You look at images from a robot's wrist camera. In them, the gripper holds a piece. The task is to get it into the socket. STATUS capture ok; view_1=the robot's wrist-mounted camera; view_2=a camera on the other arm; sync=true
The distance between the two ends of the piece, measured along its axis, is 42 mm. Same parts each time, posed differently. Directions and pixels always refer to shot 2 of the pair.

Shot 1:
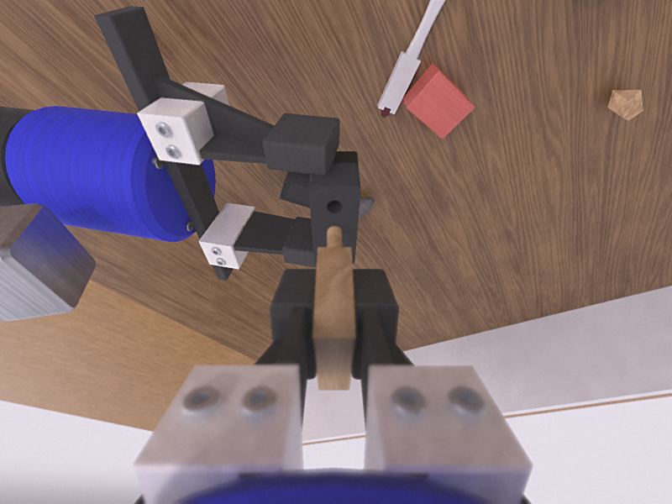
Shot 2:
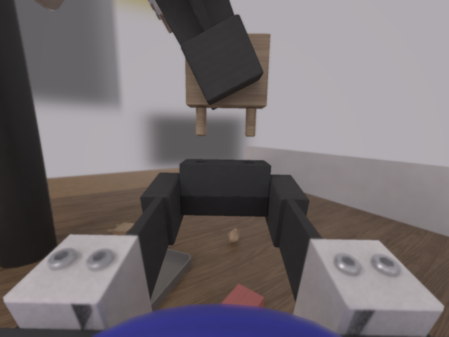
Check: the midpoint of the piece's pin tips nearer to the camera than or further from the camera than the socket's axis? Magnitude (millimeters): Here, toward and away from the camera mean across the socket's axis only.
0.0 mm
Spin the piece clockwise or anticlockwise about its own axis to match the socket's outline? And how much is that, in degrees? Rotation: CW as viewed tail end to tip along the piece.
0°
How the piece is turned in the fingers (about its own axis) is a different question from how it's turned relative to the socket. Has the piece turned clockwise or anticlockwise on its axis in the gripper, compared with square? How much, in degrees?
0°
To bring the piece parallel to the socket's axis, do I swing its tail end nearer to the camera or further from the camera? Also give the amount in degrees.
0°

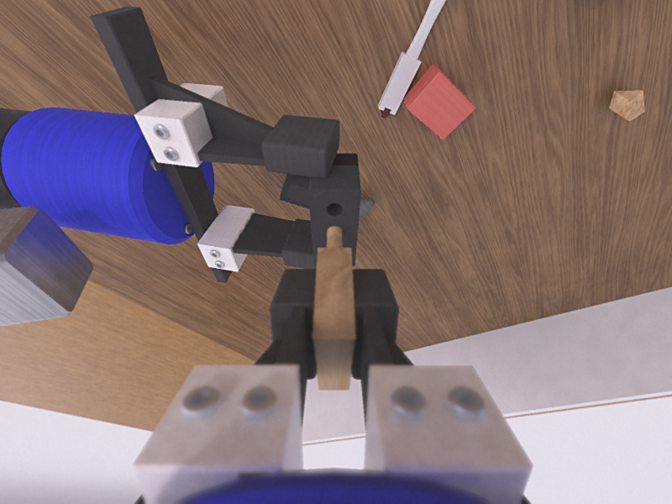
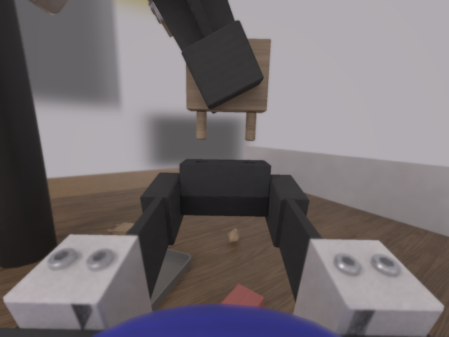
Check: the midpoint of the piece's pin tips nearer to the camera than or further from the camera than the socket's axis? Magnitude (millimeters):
0.0 mm
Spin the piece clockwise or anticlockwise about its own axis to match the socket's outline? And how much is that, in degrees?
0°
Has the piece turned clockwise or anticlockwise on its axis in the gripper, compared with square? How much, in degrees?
0°
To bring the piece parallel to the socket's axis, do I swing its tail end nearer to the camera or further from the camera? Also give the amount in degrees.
0°

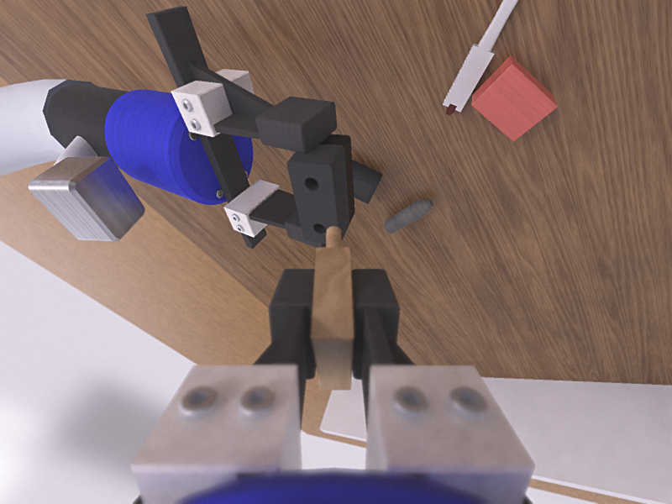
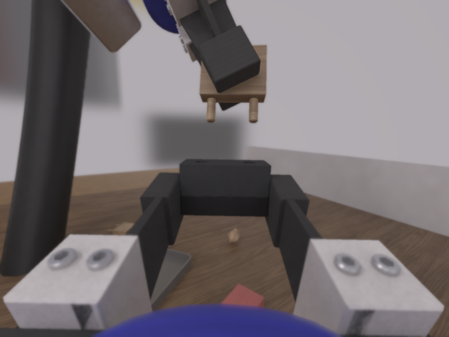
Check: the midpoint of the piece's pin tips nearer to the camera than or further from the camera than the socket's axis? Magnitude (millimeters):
further, 14.9 mm
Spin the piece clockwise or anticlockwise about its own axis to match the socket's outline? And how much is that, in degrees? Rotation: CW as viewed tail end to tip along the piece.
anticlockwise, 4°
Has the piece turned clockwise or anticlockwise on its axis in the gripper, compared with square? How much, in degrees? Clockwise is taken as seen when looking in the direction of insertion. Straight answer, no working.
anticlockwise, 2°
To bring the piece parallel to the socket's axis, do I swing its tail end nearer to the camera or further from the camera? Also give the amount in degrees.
nearer, 19°
